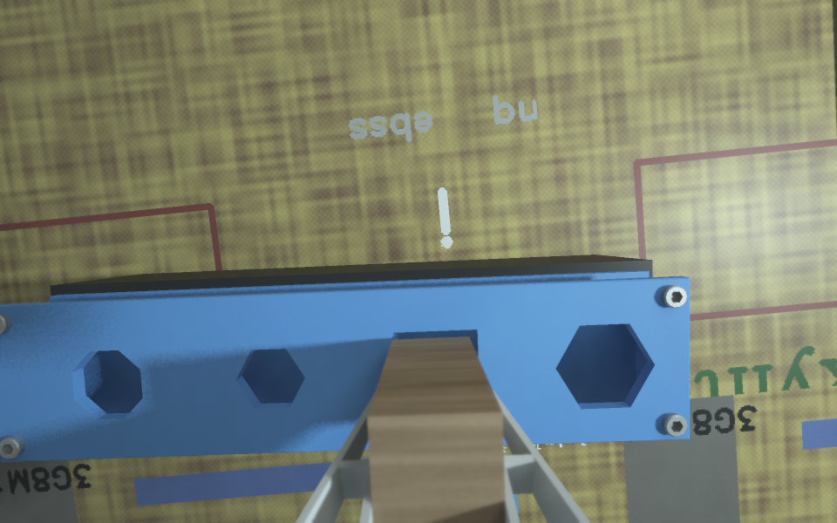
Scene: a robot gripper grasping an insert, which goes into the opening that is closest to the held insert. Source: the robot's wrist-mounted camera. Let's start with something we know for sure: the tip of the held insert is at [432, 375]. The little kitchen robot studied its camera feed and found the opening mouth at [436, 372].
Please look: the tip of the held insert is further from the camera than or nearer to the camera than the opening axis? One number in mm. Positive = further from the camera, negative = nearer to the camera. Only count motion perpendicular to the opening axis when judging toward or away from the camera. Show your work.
Leading end at [432, 375], opening at [436, 372]
Gap along the axis ≈ 3.0 mm
Pushed straight in, it lands at [432, 372]
Its miss has a component of 0.8 px nearer to the camera
Scale that way ≈ 3.15 px/mm
Offset = 0.8 / 3.15 = 0.3 mm
=> -0.3
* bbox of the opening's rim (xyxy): [392, 329, 480, 415]
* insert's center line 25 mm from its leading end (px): [434, 412]
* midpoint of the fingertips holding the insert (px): [433, 396]
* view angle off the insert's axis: 20°
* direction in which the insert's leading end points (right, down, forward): [0.02, -0.06, 1.00]
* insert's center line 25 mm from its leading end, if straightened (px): [433, 412]
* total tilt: 0°
